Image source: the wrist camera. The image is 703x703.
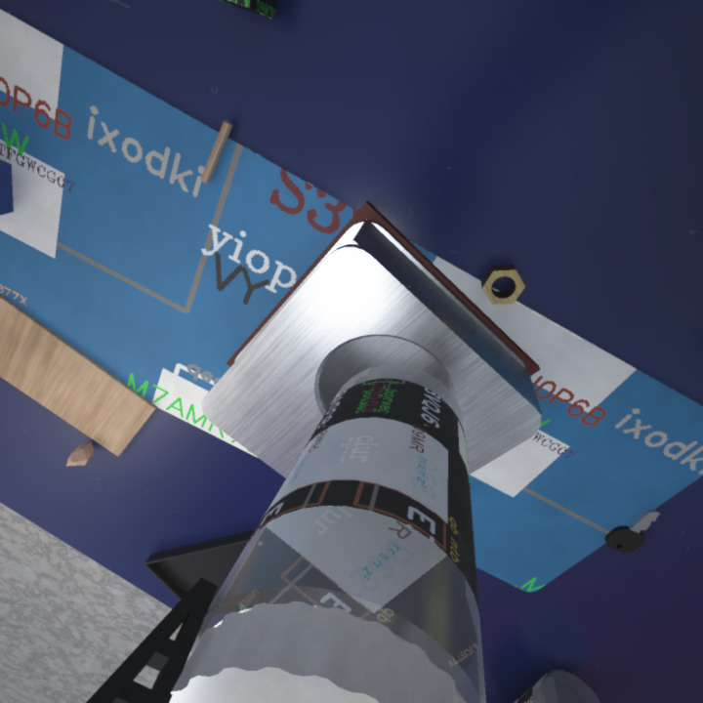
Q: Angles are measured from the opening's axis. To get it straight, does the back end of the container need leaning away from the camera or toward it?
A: Away from the camera

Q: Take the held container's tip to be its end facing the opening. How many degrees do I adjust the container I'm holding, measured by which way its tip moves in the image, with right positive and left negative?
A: -3°

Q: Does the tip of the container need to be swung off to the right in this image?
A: No.

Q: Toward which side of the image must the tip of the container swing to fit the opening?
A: Left

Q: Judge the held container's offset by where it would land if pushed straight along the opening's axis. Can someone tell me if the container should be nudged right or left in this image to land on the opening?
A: It should be nudged left.

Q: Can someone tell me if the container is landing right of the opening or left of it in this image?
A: It's landing right of it.

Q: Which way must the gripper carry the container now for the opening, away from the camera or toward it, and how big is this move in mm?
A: Away from the camera, 5 mm.

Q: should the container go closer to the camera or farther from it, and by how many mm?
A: farther from the camera, 5 mm
